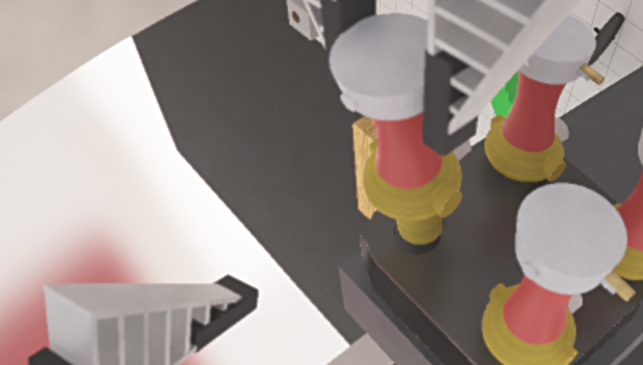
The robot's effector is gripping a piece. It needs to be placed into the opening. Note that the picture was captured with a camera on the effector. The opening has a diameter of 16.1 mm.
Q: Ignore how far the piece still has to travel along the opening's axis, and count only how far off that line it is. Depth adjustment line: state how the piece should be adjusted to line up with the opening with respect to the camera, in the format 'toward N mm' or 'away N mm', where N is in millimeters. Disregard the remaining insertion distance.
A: toward 1.9 mm
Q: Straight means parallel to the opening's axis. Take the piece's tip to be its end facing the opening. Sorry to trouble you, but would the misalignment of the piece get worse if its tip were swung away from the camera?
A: Yes
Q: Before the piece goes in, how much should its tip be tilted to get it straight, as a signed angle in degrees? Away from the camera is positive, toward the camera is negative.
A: -7.4°
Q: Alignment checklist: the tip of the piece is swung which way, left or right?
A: right
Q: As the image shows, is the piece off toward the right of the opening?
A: Yes
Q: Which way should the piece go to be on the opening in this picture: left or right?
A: left
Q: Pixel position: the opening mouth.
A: [417, 234]
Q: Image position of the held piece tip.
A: [420, 225]
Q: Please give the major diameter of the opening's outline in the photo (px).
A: 47
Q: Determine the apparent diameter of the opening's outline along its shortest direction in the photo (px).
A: 39
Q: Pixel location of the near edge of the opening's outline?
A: [415, 254]
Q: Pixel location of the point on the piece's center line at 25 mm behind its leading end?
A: [413, 187]
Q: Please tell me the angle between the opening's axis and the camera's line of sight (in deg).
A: 34.0
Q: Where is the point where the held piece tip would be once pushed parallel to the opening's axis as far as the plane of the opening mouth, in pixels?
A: [420, 229]
